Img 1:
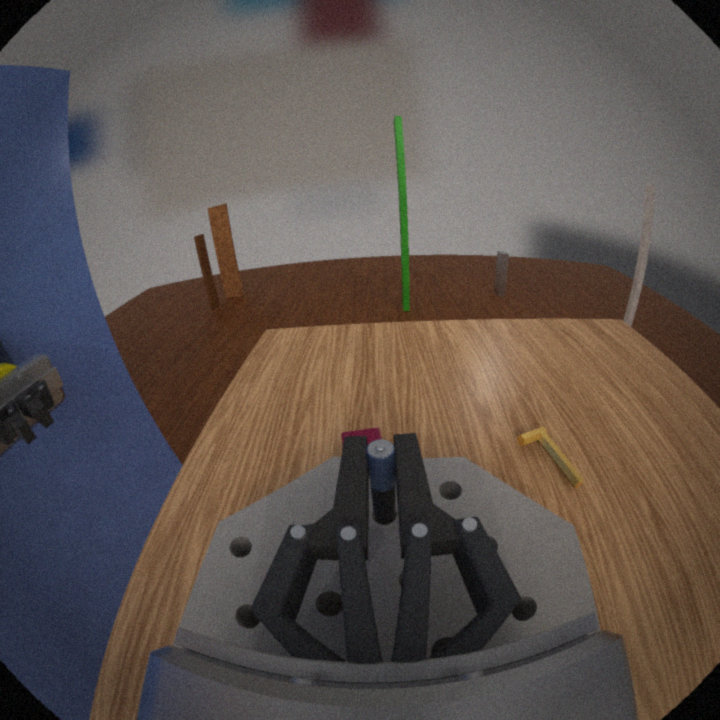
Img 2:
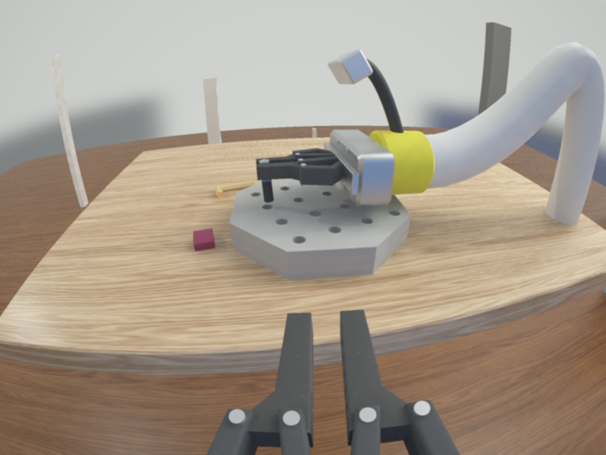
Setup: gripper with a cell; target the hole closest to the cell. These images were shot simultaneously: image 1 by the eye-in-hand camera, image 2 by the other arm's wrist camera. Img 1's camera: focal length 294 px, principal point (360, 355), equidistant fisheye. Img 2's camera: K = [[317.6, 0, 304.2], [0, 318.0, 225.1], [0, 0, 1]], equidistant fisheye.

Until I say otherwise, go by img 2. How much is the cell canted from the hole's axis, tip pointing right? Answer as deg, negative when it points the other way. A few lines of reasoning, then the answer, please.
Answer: Tip at (269, 200)
30 mm back along its center line: (265, 174)
If it were straight, that would be at (267, 173)
The difference has a component of 2.0 px left
At about 0.99 px/mm, that's 2.0 / 0.99 = 2.0 mm
Its upper end leans asin(2.0 / 30) = 4° that way, so its tip points right
Answer: +4
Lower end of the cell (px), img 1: (384, 511)
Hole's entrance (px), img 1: (384, 514)
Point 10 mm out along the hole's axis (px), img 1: (384, 504)
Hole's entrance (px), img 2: (267, 206)
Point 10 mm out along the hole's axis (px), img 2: (267, 198)
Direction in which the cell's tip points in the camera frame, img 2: [0.07, 0.86, 0.51]
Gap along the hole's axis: 7.0 mm
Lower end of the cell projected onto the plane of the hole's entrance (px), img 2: (269, 206)
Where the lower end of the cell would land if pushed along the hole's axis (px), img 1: (384, 517)
